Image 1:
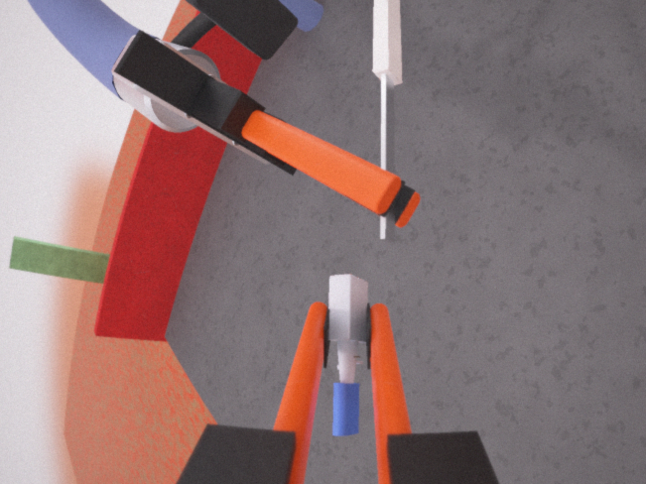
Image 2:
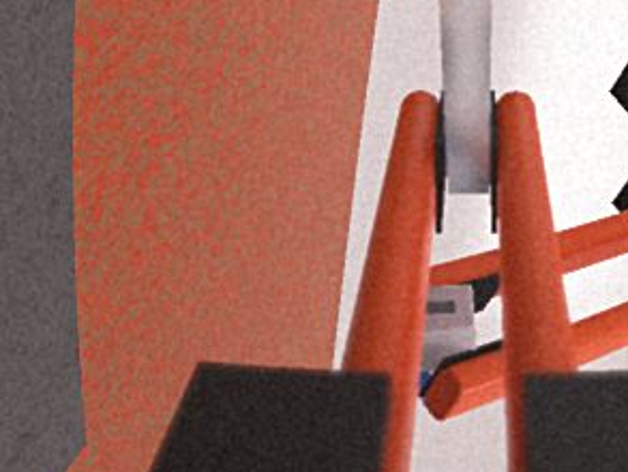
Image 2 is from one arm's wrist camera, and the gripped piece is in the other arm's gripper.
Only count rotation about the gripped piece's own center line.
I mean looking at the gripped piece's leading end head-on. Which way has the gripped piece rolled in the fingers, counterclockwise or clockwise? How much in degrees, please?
Clockwise, 28°
